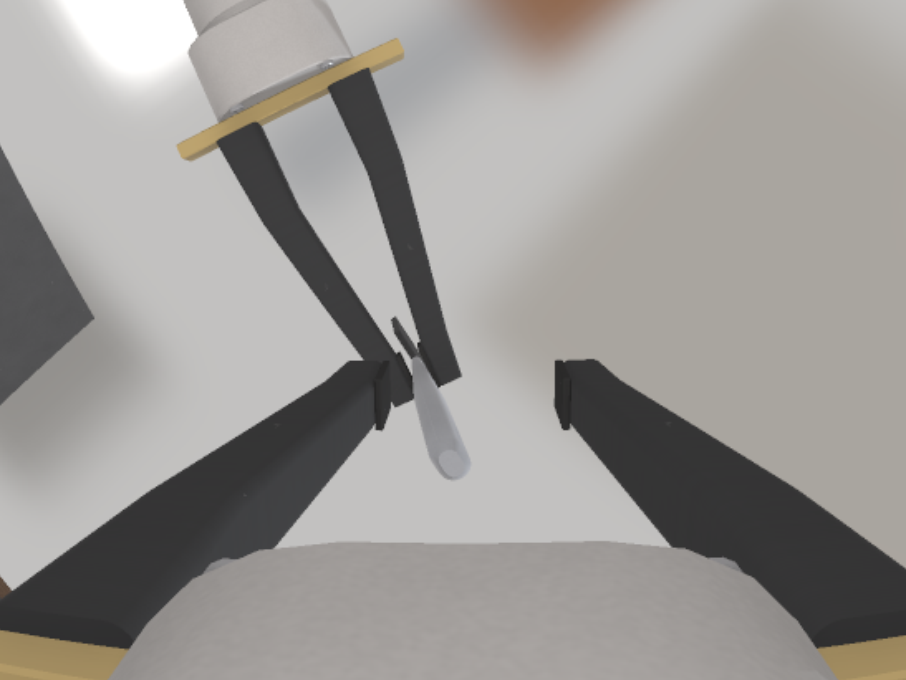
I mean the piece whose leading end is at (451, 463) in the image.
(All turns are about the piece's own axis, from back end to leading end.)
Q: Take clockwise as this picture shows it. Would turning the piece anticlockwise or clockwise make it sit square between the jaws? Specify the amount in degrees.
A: clockwise, 7.3°
